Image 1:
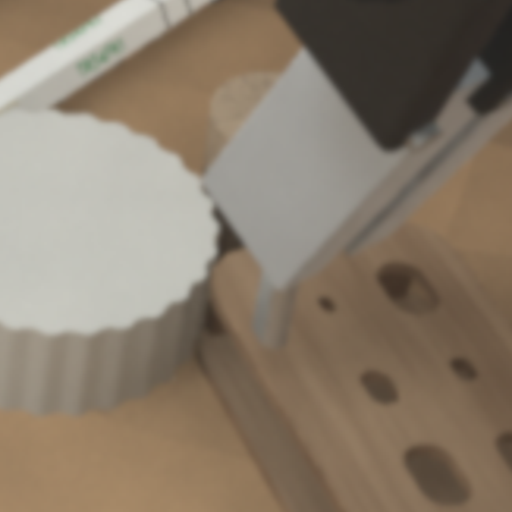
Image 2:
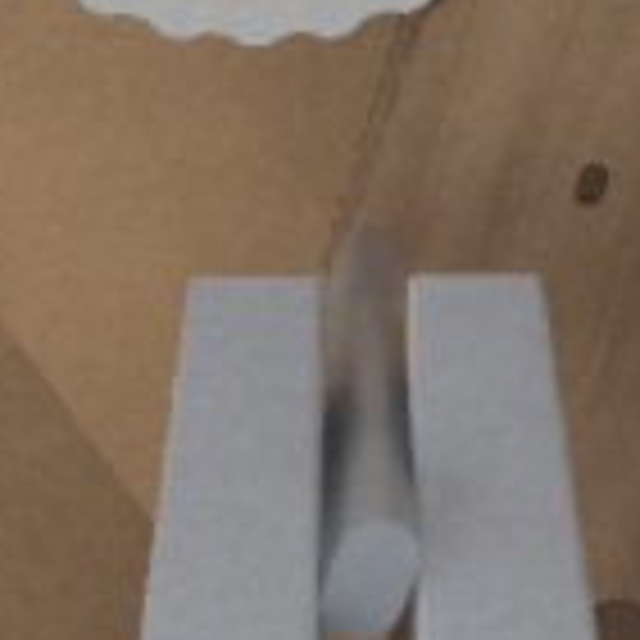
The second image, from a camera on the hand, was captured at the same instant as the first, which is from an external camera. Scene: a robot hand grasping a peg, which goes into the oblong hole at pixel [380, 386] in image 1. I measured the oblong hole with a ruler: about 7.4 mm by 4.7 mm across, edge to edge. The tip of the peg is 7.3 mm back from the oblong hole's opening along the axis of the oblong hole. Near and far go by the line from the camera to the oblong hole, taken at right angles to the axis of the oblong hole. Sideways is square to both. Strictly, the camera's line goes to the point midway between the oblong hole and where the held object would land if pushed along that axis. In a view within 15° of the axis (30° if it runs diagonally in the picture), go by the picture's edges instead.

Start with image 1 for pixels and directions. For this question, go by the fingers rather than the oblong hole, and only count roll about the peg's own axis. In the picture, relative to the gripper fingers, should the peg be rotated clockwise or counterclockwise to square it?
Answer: It should be rotated counterclockwise.
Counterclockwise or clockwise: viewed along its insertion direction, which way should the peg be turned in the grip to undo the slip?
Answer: It should be turned counterclockwise in the grip.
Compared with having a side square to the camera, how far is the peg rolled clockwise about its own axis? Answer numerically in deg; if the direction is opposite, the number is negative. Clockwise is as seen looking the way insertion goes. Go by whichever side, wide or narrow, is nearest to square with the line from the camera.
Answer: -30
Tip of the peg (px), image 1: [269, 332]
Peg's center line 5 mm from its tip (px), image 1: [273, 310]
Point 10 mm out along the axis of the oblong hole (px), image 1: [391, 342]
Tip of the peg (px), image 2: [362, 271]
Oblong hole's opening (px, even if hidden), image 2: [516, 402]
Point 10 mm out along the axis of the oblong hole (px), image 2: [525, 451]
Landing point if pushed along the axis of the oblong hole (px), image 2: [361, 242]
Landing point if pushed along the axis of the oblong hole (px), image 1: [262, 364]
